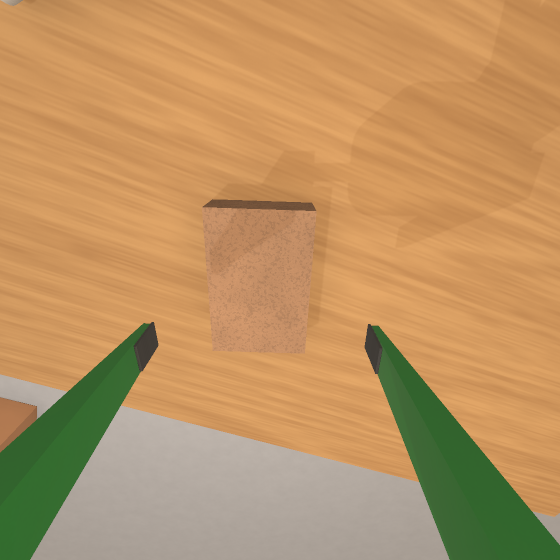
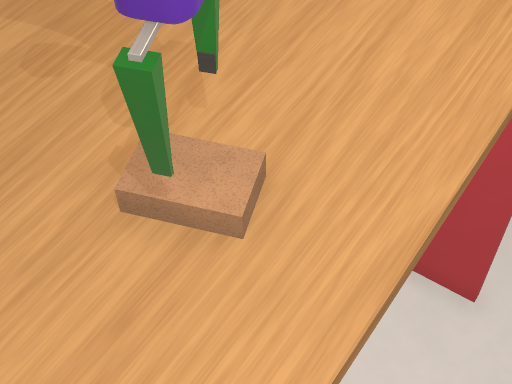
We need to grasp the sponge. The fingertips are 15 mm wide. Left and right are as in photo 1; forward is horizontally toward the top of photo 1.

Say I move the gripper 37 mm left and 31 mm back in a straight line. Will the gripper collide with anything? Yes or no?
No
